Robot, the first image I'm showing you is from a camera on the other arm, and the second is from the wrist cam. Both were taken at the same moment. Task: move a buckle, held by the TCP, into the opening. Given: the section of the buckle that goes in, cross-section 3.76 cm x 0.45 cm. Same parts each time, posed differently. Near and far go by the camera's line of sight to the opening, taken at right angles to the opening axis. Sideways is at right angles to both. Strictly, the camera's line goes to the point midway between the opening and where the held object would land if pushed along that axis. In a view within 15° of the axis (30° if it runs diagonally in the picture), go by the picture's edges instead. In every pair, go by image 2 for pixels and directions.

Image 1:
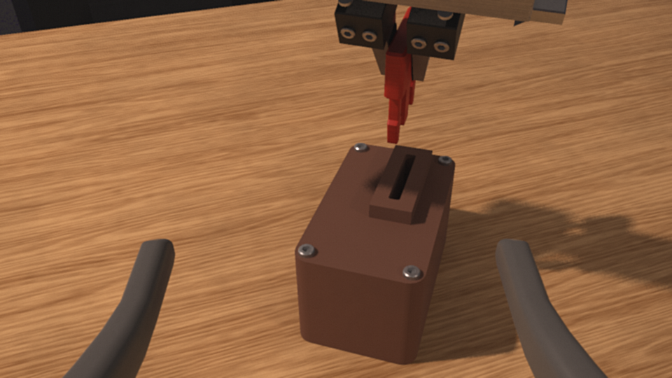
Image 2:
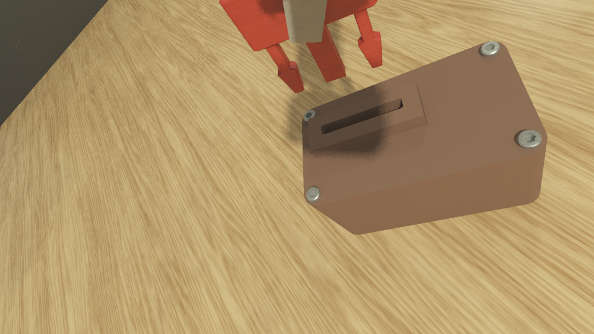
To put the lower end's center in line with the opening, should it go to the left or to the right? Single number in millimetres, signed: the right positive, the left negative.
-1.6
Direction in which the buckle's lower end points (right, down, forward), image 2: [0.42, 0.46, 0.78]

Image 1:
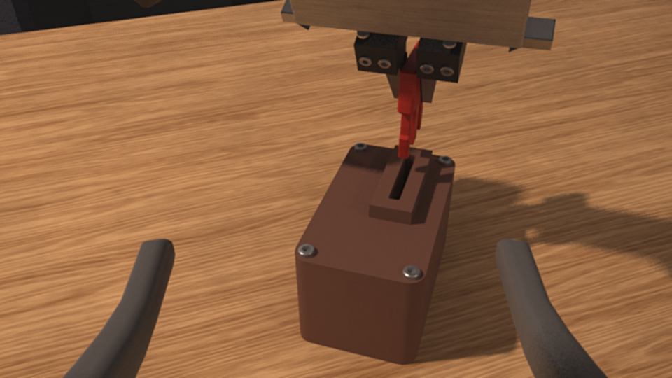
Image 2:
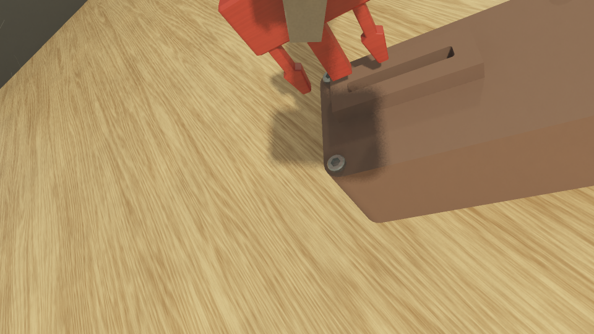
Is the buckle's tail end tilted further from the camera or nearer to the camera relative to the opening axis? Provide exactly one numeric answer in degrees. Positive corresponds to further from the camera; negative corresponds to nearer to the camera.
0.7
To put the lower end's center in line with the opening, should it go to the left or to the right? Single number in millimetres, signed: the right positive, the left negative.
17.7
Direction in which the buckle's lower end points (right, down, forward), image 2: [0.51, 0.45, 0.73]

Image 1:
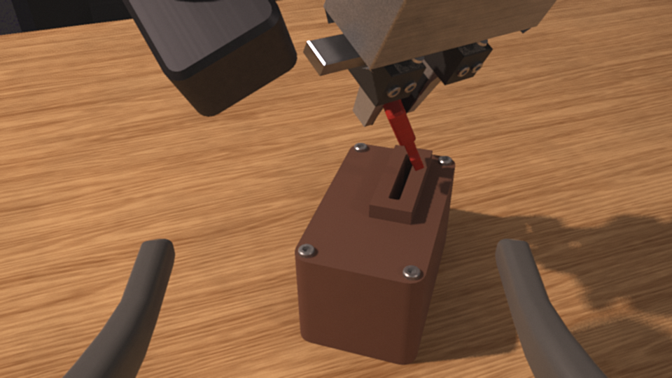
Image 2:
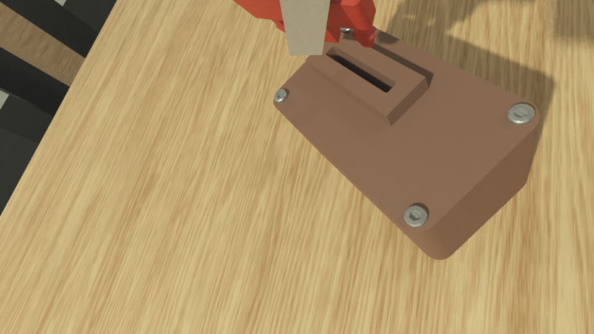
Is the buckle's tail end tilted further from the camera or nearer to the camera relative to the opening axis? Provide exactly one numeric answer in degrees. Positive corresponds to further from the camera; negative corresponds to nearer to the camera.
-27.2
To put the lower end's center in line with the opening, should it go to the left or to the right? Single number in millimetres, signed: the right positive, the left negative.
3.3
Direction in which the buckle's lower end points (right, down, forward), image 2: [0.37, -0.05, 0.93]

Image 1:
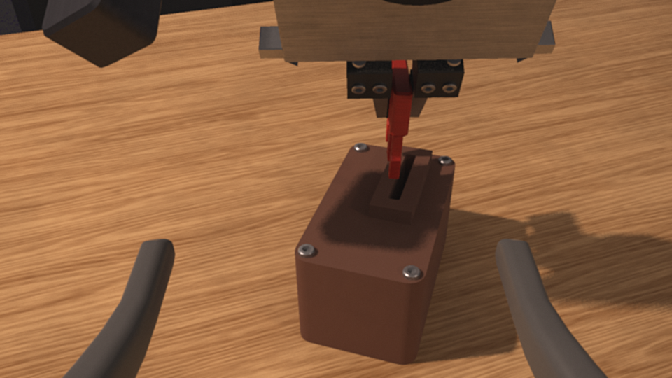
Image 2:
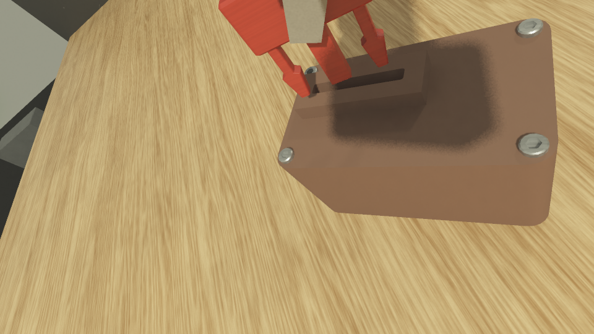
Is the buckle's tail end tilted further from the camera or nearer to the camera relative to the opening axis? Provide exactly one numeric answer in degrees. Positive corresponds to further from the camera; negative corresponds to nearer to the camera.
1.8
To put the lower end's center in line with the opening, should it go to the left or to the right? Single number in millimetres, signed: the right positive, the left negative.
3.1
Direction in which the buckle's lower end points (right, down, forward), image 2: [0.50, 0.49, 0.71]

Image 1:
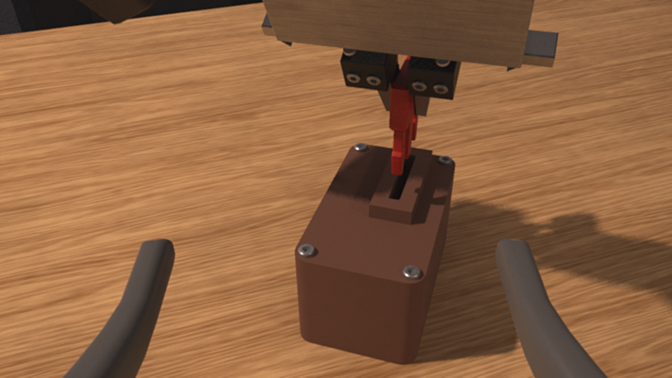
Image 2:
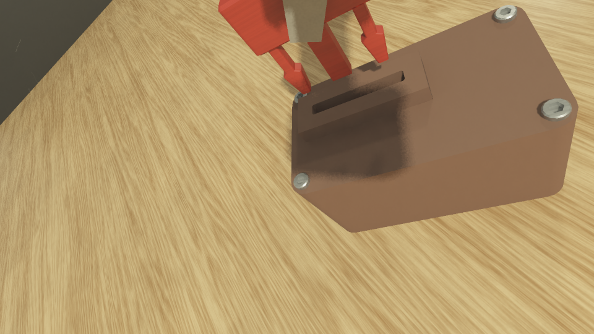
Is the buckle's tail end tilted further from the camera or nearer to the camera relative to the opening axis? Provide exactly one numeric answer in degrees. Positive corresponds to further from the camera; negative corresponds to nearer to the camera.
0.0
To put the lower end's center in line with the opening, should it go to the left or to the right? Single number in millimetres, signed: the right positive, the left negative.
0.0
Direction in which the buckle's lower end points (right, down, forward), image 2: [0.51, 0.45, 0.73]

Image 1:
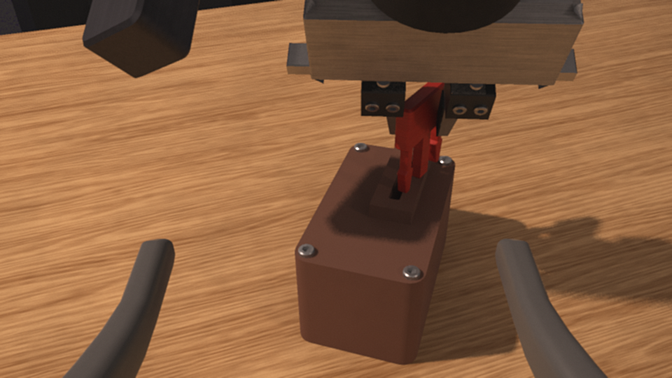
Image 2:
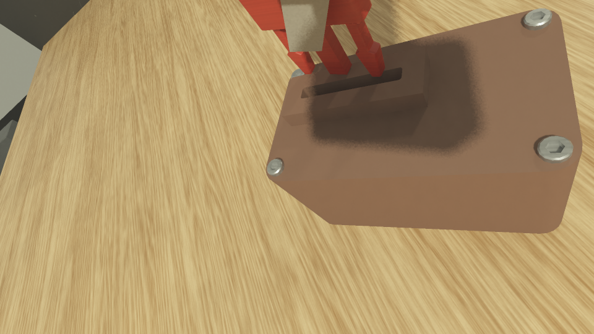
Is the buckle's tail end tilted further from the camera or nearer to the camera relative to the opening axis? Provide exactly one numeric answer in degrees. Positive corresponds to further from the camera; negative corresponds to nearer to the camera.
0.0
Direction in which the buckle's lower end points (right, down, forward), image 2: [0.50, 0.45, 0.74]
